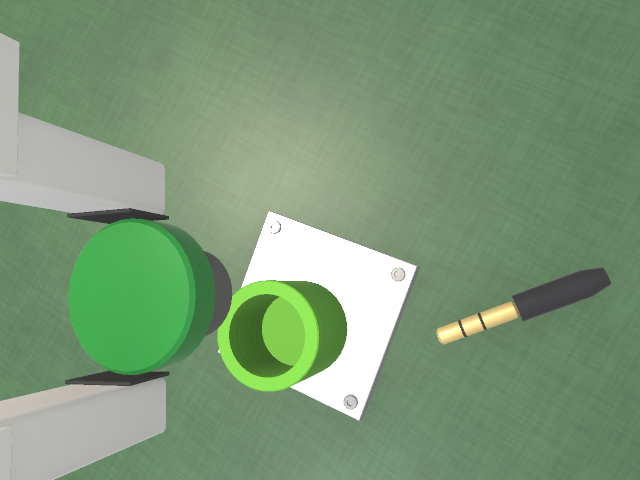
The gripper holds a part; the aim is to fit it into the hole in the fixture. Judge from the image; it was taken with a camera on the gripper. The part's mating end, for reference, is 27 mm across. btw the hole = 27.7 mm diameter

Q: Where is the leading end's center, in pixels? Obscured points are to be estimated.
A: [193, 293]
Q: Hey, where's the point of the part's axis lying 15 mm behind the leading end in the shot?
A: [161, 294]
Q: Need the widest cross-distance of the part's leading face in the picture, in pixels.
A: 89 px
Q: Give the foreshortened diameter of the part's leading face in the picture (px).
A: 75 px
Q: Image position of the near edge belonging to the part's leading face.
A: [231, 288]
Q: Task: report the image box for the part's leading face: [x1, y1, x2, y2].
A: [156, 249, 232, 338]
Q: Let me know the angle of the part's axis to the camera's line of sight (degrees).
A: 34°
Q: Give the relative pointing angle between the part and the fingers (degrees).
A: 2°
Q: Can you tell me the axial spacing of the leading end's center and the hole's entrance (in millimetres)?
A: 31 mm
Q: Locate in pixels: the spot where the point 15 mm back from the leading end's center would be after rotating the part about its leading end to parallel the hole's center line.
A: [163, 294]
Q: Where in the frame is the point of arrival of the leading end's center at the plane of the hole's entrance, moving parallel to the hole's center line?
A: [240, 292]
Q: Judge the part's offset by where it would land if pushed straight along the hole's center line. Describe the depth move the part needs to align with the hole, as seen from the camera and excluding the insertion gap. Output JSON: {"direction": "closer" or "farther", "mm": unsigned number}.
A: {"direction": "closer", "mm": 8}
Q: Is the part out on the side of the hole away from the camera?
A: Yes
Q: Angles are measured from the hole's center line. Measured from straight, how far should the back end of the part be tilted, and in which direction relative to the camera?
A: 3°, toward the camera
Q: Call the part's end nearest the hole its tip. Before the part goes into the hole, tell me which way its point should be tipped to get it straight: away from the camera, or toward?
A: Away
